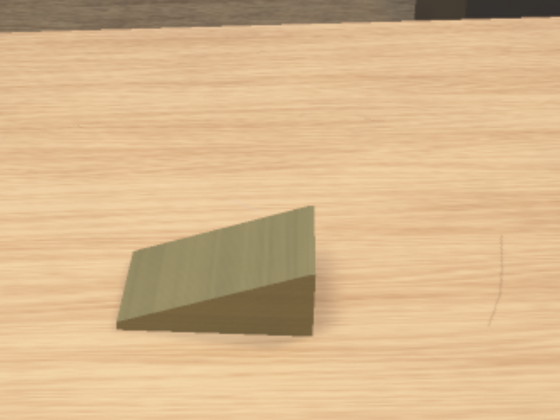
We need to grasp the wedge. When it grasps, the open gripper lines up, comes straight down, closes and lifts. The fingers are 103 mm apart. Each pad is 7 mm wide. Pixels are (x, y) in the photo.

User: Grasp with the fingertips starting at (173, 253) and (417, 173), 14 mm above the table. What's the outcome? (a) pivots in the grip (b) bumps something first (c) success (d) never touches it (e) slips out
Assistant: e
